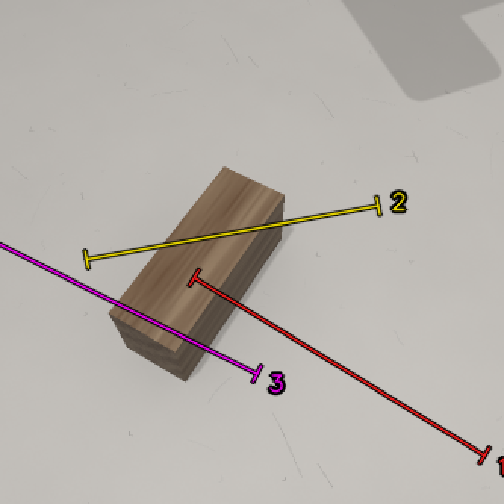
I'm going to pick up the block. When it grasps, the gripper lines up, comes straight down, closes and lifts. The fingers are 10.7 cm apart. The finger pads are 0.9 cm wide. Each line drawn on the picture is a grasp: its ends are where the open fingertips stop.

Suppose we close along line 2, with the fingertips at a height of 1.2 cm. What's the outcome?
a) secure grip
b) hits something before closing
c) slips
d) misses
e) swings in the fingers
a
